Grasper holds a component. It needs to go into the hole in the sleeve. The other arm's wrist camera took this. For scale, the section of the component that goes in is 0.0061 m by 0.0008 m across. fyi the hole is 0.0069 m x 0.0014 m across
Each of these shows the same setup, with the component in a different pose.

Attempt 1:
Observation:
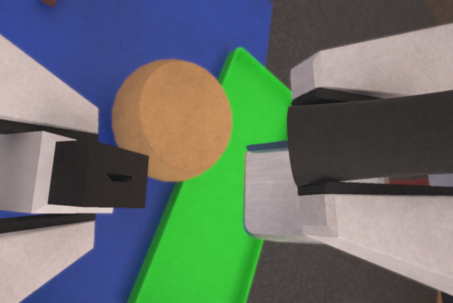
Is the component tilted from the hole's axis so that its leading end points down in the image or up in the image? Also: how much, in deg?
Down, 4 degrees

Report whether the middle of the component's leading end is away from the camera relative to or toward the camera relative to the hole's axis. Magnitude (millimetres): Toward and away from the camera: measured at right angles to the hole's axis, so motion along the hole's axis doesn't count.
Away, 6 mm

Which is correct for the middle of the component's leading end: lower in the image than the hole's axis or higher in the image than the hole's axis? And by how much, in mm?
Higher, 4 mm

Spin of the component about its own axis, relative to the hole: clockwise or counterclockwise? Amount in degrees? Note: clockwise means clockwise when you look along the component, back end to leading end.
Counterclockwise, 3 degrees

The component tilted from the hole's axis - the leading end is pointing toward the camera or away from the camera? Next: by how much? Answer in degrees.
Toward, 2 degrees

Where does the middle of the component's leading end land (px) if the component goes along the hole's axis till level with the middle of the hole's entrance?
(142, 152)

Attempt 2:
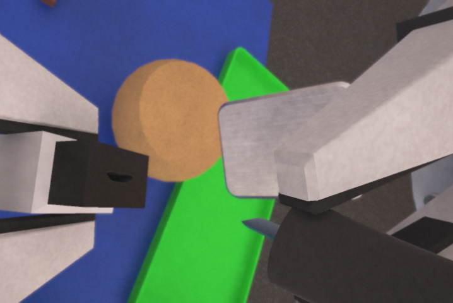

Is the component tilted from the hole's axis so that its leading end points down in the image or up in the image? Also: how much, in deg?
Up, 18 degrees

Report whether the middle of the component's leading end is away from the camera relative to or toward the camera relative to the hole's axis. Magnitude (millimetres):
Away, 4 mm

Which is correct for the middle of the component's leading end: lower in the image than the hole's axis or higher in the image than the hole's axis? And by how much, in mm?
Lower, 6 mm

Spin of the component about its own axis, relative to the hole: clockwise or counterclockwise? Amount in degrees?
Counterclockwise, 8 degrees

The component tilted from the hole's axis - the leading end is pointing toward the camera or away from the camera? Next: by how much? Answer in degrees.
Away, 12 degrees

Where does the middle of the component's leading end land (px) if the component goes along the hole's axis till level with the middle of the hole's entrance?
(131, 211)
